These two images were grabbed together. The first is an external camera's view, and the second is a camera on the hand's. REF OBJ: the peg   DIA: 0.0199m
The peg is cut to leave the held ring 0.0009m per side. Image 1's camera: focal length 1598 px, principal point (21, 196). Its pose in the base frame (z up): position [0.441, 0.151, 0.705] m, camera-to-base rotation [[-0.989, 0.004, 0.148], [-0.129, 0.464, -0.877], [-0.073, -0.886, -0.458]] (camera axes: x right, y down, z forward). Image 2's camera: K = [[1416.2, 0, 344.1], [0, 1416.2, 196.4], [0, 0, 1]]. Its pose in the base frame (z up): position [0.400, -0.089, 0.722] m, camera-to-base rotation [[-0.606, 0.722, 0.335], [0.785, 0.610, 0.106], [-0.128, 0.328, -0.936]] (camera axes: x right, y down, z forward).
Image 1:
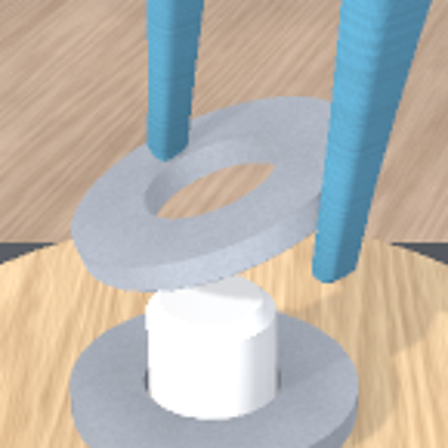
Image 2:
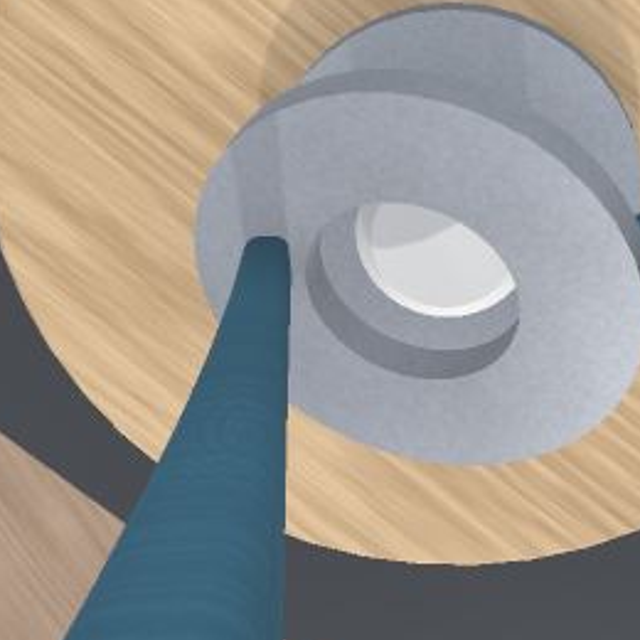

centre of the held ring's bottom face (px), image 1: (220, 202)
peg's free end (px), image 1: (210, 297)
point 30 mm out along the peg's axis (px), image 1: (206, 119)
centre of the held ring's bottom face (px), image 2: (422, 266)
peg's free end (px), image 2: (443, 241)
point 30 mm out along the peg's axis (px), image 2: (422, 360)
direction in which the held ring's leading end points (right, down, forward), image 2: [0.31, -0.56, 0.77]
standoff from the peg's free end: 15.0 mm
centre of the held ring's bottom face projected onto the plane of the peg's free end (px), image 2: (433, 214)
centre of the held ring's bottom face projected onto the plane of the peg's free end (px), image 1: (222, 288)
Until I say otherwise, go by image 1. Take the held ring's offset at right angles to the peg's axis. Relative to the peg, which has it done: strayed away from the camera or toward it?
away
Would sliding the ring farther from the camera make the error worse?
Yes
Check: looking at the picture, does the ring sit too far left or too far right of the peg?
Too far right
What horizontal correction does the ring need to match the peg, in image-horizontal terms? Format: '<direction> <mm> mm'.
left 1.8 mm
